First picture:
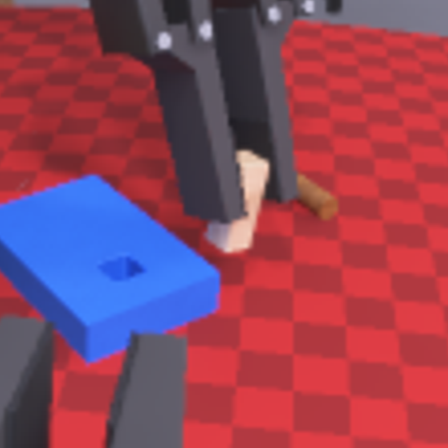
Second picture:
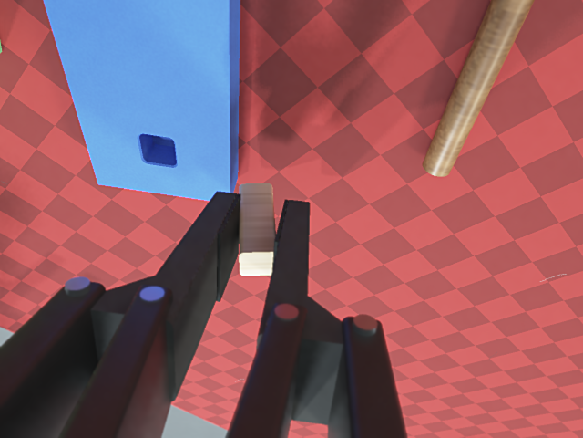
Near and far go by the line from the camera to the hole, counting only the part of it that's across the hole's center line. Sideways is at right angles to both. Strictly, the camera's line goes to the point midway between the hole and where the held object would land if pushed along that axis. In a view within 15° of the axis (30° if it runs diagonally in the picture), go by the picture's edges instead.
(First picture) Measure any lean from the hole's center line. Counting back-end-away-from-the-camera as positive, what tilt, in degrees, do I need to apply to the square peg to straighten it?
-6.4 degrees

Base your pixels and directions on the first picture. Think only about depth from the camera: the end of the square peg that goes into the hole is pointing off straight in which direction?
Toward the camera

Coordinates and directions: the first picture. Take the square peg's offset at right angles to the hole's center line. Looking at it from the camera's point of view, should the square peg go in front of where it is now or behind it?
front

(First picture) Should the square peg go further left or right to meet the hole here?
left

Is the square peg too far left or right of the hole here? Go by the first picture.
right

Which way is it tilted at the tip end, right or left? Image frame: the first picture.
left

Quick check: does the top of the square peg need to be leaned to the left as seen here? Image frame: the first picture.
Yes.
